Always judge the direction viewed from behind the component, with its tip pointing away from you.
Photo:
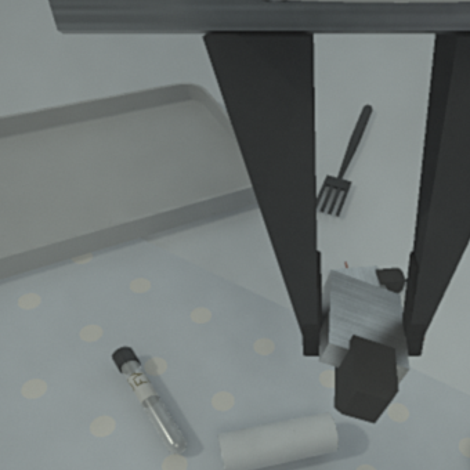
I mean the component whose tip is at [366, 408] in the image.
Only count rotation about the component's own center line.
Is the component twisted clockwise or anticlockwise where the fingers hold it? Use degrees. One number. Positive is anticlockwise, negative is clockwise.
22.3
